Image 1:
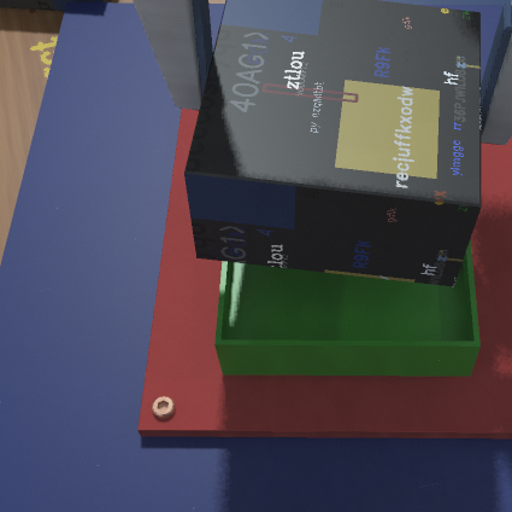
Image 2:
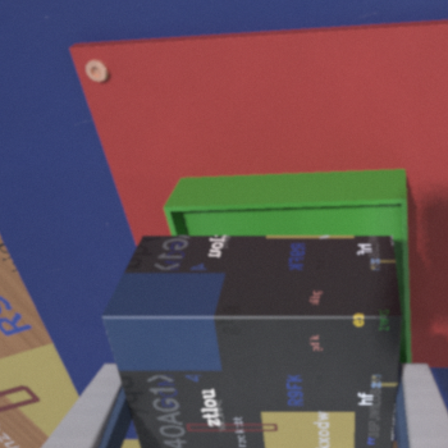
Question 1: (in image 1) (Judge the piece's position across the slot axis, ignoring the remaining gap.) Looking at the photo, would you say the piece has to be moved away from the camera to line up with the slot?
No
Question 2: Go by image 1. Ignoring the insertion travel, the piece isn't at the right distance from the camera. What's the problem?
It's too far from the camera.
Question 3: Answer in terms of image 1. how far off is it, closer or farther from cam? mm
farther, 4.7 mm
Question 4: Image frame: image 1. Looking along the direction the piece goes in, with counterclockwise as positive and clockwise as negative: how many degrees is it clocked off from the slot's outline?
-5°
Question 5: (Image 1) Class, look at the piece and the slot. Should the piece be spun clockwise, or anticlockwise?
anticlockwise
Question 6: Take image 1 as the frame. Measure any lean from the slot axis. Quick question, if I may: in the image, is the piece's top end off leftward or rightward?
It is off 4° rightward.
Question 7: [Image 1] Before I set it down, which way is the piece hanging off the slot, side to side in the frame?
Left
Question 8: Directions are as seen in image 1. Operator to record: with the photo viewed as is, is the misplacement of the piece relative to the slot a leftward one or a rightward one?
Leftward
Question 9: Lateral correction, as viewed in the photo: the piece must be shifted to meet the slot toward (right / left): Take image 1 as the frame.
Right
